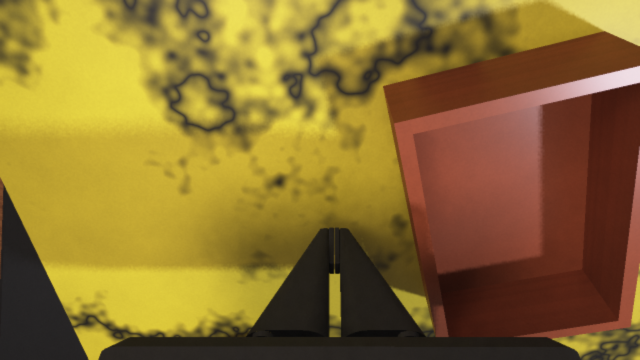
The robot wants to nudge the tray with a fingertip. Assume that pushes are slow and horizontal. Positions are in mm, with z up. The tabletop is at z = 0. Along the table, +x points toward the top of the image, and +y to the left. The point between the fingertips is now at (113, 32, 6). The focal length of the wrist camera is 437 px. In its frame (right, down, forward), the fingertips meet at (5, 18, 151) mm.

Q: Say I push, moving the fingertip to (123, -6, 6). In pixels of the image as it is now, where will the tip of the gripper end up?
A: (450, 210)

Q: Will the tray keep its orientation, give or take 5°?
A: Yes.
